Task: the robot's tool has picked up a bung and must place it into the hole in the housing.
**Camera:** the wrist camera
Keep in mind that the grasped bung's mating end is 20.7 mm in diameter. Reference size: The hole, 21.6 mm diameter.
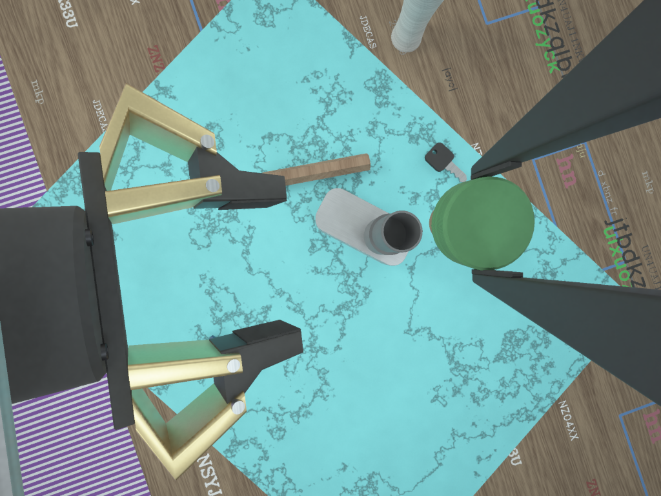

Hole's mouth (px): (402, 231)
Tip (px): (448, 222)
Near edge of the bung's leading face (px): (429, 227)
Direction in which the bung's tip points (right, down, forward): [-0.04, -0.09, 1.00]
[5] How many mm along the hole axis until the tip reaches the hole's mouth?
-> Can't tell exactly from nearly end-on: probably 48 to 69 mm. A look from the side would help.
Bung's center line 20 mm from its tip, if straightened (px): (471, 217)
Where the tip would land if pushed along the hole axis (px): (409, 231)
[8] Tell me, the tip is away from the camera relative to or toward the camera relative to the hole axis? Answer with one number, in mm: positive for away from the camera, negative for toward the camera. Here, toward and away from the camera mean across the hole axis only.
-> 4.1
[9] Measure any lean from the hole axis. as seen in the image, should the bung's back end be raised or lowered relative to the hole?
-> it should be raised.
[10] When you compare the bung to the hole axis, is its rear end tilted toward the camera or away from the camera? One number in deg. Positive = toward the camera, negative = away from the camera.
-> 1
